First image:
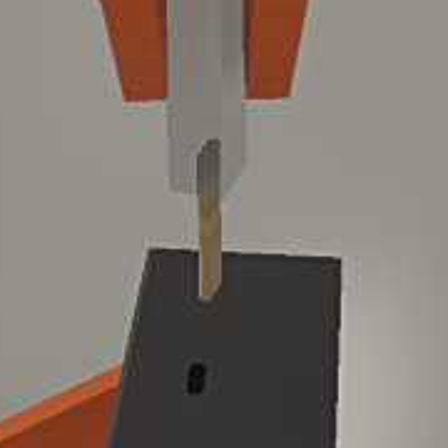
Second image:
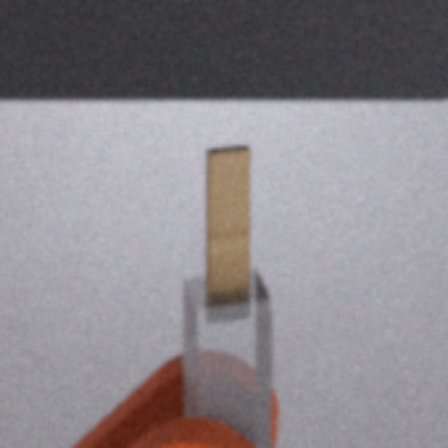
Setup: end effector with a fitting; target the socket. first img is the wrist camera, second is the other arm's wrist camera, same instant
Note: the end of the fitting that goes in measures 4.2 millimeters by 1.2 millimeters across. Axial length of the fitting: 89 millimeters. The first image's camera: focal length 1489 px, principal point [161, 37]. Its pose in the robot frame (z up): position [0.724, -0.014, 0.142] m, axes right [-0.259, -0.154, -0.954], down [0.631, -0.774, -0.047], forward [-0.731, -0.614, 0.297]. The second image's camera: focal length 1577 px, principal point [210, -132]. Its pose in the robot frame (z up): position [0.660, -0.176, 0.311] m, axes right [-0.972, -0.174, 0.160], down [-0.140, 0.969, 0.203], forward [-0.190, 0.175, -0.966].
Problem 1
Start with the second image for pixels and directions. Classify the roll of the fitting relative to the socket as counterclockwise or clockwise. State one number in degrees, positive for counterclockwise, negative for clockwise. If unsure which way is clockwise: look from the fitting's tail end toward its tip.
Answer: -15
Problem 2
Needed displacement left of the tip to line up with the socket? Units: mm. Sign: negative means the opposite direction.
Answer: 4.0
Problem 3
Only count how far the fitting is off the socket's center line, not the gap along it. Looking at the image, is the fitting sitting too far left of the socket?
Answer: No
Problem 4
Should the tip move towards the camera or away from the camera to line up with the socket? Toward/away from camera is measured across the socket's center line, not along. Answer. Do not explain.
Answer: towards
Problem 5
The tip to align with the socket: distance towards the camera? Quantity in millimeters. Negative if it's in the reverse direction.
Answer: 1.2
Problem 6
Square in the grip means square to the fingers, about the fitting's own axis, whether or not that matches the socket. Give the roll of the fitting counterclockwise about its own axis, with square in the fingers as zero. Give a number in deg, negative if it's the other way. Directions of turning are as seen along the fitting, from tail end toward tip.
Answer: -21
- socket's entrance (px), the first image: [196, 378]
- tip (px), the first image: [210, 289]
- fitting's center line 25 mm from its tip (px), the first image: [206, 77]
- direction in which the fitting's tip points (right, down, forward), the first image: [0.03, 0.87, 0.49]
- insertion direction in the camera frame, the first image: [0.03, 0.87, 0.49]
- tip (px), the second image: [228, 149]
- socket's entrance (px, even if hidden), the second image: [181, 66]
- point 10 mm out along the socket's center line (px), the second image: [182, 172]
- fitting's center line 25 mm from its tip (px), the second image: [227, 394]
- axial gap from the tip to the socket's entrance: 8.4 mm
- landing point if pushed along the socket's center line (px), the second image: [228, 61]
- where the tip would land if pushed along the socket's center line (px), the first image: [212, 353]
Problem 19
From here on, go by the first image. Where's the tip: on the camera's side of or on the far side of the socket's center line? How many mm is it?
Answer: far side, 3.9 mm
